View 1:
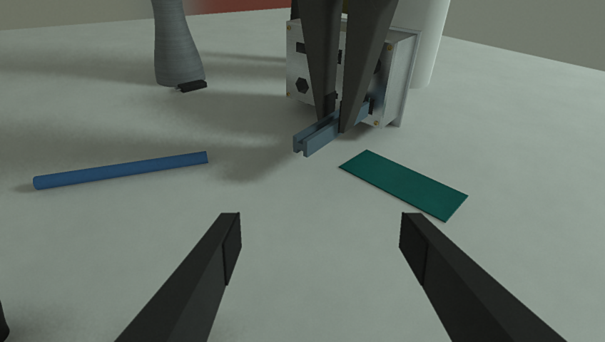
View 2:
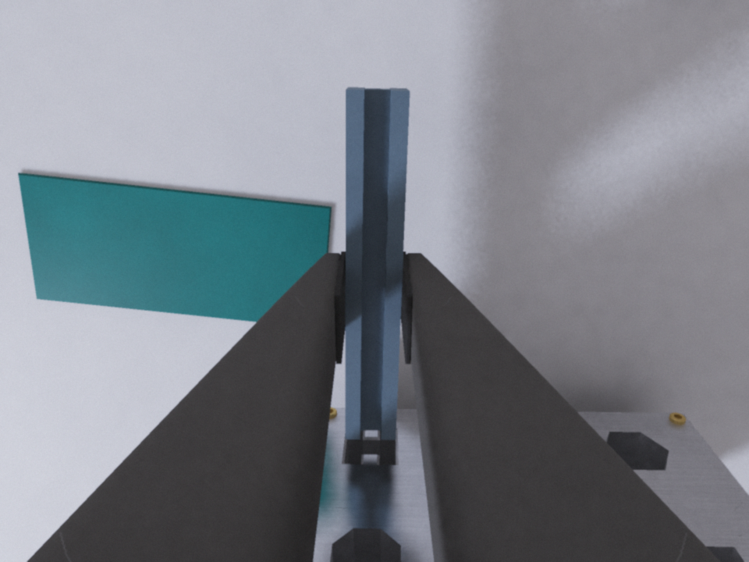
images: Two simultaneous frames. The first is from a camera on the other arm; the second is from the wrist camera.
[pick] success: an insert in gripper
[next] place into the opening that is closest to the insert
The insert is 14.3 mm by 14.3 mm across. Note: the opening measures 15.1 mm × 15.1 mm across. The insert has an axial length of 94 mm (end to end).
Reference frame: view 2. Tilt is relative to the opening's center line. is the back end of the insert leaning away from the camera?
yes
